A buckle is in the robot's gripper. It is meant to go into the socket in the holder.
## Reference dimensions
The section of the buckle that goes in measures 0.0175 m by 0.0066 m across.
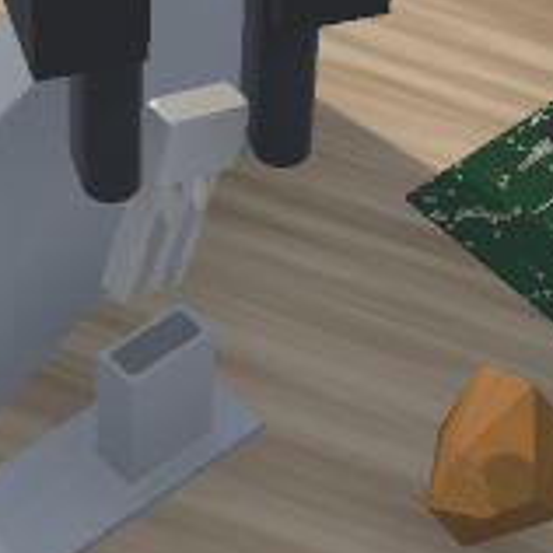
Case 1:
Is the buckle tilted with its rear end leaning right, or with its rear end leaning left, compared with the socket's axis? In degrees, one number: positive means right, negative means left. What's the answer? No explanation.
15

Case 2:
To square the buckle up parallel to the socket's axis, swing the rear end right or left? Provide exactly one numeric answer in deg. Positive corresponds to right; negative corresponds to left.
-15

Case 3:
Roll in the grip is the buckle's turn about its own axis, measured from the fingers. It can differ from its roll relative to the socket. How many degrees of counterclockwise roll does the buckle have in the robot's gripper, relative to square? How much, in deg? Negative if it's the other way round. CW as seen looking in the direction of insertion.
25

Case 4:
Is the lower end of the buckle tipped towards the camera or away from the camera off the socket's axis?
towards

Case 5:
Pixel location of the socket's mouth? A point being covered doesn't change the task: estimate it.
(155, 343)

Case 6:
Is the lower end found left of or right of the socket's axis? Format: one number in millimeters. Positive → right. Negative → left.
-3.3

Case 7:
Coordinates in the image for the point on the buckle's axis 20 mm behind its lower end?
(168, 203)

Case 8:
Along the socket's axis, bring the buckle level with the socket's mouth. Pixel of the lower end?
(139, 318)

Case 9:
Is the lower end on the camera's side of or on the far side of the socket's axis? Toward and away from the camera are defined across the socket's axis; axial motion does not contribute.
far side

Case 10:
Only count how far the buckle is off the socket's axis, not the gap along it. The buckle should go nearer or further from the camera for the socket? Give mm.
Nearer, 6.3 mm.

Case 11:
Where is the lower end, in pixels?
(140, 284)

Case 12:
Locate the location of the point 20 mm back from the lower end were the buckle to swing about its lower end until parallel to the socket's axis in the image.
(140, 215)

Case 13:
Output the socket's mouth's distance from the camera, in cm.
66.0 cm

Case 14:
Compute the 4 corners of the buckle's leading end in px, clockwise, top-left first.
(99, 283), (158, 266), (179, 285), (121, 303)

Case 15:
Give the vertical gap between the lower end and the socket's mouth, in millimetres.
10.0 mm
